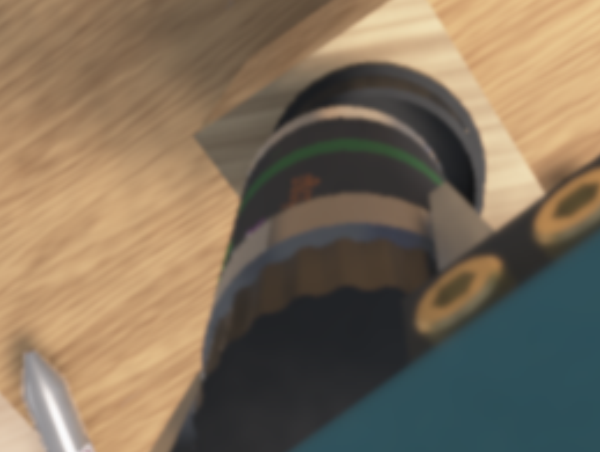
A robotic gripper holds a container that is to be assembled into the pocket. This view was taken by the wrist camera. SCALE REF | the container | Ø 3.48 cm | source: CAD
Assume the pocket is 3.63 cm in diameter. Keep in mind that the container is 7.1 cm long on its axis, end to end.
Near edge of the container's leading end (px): [342, 116]
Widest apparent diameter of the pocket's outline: 198 px
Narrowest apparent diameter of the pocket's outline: 189 px
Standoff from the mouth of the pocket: 9.7 mm
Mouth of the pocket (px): [377, 195]
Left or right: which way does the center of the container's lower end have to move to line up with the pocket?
Right
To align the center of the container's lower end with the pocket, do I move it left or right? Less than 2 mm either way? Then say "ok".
Right
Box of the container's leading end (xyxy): [255, 116, 433, 286]
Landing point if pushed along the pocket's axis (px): [345, 188]
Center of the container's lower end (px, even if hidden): [345, 205]
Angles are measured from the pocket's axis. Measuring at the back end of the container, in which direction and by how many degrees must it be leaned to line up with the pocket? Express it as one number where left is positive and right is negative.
+2°
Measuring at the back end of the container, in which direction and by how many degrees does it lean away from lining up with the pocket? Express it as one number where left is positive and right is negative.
-2°
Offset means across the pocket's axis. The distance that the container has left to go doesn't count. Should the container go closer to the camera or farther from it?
Farther
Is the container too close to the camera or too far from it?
Too close
